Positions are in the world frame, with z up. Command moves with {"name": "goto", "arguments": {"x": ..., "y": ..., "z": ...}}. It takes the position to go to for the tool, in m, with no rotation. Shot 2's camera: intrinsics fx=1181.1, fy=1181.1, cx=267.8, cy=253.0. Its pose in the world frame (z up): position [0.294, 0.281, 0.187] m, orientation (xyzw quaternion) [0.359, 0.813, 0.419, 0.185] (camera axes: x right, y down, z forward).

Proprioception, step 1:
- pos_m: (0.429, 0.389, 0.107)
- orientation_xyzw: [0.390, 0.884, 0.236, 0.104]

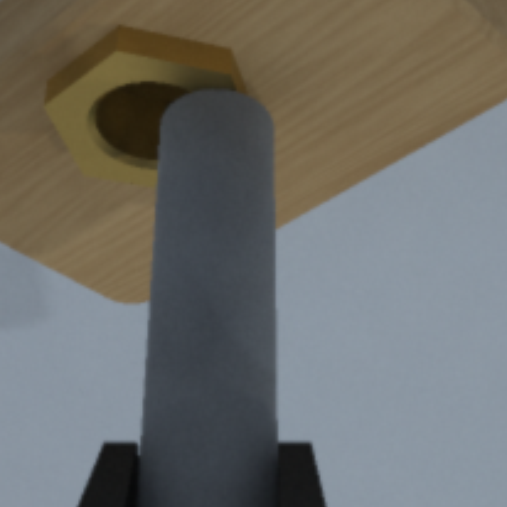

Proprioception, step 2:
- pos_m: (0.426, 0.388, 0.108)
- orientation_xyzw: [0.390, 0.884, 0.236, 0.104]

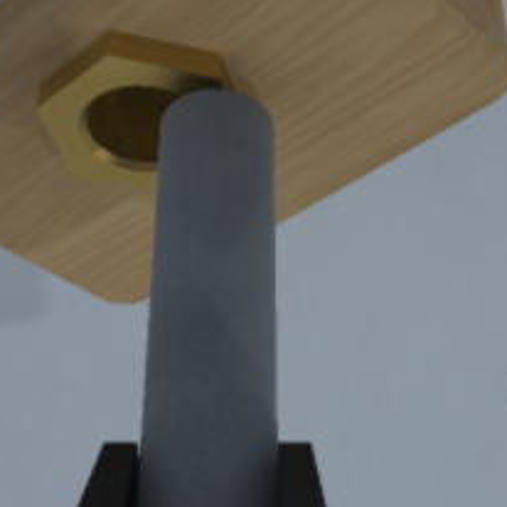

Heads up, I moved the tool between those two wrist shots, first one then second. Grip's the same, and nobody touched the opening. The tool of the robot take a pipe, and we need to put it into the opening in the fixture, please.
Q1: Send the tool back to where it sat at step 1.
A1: {"name": "goto", "arguments": {"x": 0.429, "y": 0.389, "z": 0.107}}
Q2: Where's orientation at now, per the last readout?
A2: [0.390, 0.884, 0.236, 0.104]
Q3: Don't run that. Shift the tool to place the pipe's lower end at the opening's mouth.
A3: {"name": "goto", "arguments": {"x": 0.438, "y": 0.380, "z": 0.105}}
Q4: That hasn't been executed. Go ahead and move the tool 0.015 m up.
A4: {"name": "goto", "arguments": {"x": 0.426, "y": 0.388, "z": 0.123}}
